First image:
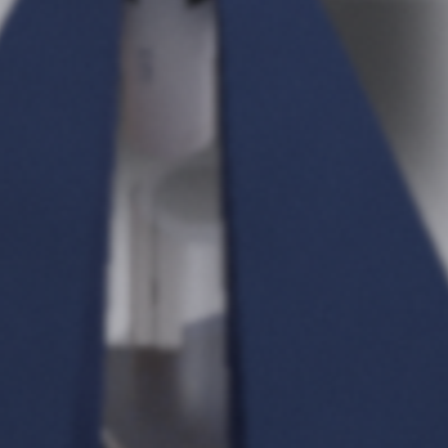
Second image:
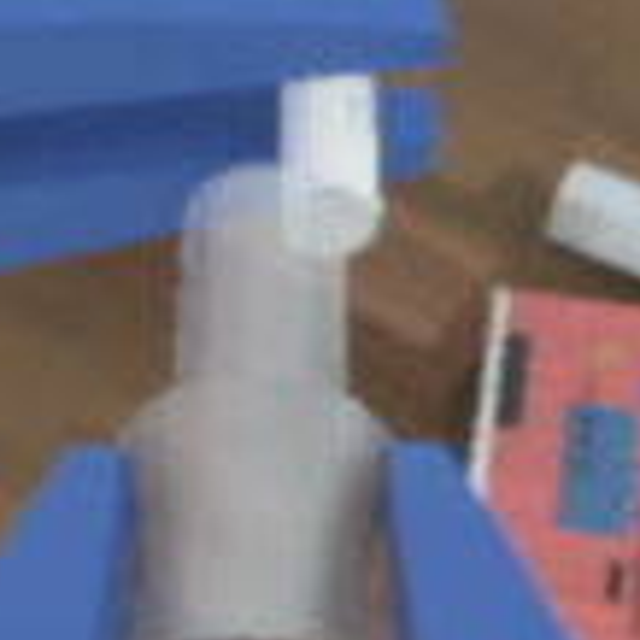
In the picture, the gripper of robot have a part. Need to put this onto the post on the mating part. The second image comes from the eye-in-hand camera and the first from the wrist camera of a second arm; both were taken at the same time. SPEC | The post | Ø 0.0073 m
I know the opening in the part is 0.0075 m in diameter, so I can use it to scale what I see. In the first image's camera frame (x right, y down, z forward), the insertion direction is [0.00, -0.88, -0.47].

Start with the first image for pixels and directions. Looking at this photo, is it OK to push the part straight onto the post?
No. Move the part 2.6 mm left and 4.8 mm farther from the camera. Then slide it straight on.
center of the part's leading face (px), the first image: (200, 194)
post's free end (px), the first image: (169, 130)
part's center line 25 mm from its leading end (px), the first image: (192, 414)
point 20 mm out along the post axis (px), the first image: (170, 308)
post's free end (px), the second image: (329, 221)
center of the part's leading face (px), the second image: (263, 221)
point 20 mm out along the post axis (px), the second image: (334, 432)
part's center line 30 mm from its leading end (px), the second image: (253, 571)
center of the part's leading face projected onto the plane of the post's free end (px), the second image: (264, 195)
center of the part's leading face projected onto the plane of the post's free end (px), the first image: (201, 168)
